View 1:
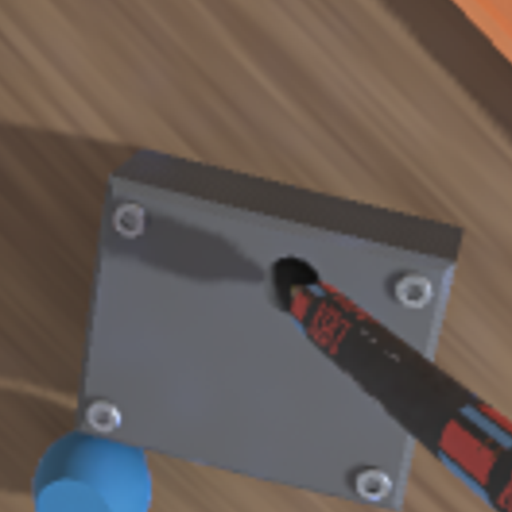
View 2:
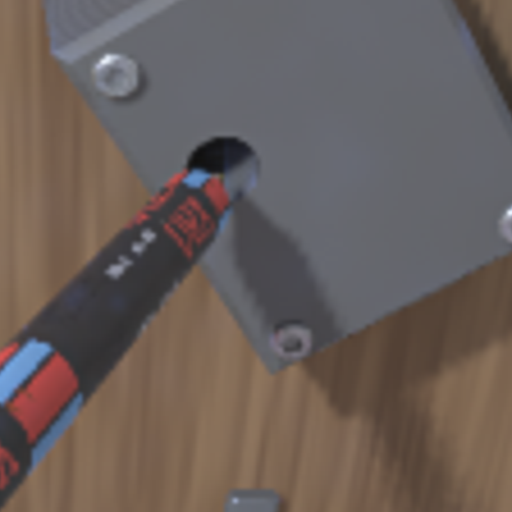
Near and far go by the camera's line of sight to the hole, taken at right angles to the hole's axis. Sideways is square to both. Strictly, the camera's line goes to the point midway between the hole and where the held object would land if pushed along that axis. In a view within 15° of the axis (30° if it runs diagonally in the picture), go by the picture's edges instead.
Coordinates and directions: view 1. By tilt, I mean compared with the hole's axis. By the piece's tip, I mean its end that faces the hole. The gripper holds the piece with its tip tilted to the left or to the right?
The tip is tilted to the left.
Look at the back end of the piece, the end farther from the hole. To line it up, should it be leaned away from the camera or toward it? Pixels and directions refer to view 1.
Away
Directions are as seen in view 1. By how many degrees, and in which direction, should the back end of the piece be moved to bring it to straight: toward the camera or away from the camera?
18°, away from the camera
